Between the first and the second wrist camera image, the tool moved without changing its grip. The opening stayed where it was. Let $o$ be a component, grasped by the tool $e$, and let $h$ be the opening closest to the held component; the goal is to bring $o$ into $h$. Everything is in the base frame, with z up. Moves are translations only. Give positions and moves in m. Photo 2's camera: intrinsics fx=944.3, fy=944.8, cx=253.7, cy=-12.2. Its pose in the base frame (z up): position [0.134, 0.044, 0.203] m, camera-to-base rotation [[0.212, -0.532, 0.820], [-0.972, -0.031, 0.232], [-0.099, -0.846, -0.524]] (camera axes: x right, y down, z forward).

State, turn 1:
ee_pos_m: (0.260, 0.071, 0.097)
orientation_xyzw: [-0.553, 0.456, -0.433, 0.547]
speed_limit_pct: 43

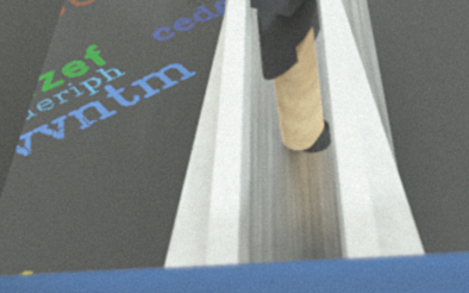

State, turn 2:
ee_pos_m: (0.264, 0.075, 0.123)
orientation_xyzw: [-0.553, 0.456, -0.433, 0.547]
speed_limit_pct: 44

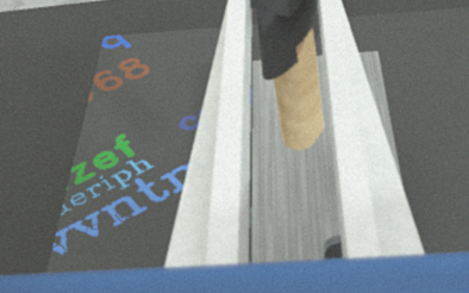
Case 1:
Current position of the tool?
(0.264, 0.075, 0.123)
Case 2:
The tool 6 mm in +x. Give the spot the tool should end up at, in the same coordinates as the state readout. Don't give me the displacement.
(0.270, 0.075, 0.123)
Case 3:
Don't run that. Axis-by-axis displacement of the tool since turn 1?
(0.004, 0.004, 0.026)
